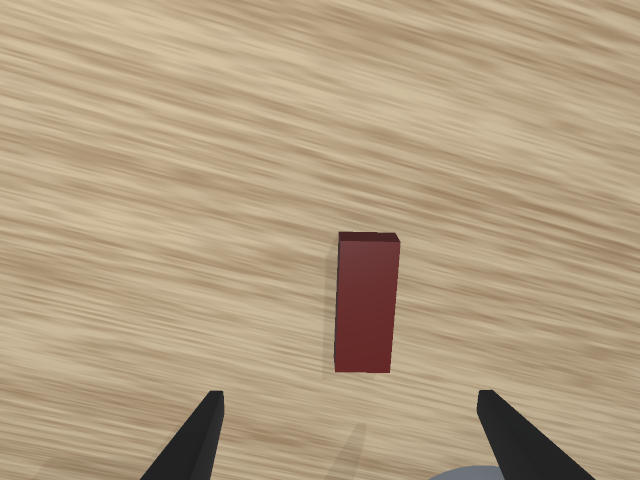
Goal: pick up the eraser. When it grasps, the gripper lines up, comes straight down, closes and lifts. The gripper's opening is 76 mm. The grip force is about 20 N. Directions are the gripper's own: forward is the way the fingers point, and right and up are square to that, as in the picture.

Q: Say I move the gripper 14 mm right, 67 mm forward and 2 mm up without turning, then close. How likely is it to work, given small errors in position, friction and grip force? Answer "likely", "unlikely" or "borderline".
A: likely

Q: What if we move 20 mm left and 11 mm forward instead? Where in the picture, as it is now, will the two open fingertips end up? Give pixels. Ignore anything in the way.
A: [167, 380] and [405, 379]

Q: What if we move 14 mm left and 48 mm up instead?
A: [160, 247] and [444, 248]

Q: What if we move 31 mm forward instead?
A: [239, 347] and [448, 346]

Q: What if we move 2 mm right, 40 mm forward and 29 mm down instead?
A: [250, 400] and [441, 400]

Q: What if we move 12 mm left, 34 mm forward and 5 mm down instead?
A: [208, 355] and [413, 354]

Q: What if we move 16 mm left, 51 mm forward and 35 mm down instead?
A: [210, 396] and [390, 395]

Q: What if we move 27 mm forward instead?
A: [237, 352] and [451, 352]
